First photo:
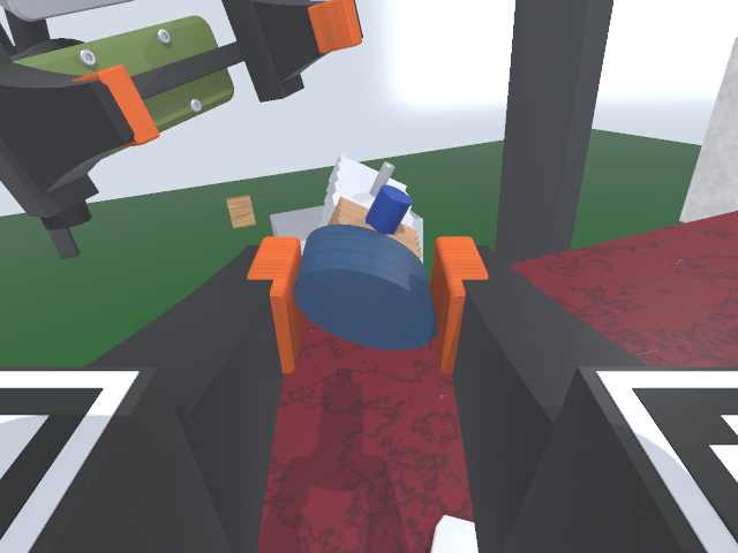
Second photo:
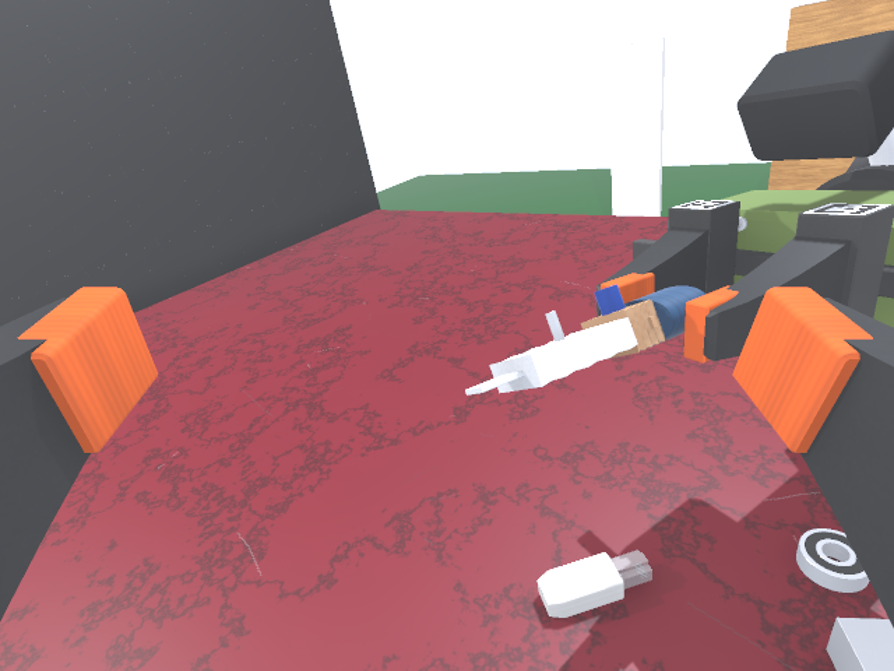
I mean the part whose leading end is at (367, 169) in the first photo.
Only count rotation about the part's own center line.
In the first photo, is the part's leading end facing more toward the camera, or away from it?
Away
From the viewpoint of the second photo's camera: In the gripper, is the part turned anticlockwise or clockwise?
Anticlockwise
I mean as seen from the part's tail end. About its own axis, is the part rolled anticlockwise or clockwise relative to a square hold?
Clockwise
